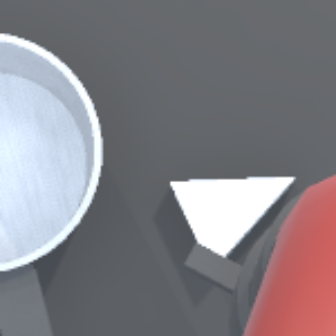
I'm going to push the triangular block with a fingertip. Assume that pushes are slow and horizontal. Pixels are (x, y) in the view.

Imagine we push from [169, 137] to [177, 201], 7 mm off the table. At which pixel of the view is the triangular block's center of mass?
[225, 211]

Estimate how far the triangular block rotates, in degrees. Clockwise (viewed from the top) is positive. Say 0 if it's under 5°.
-20
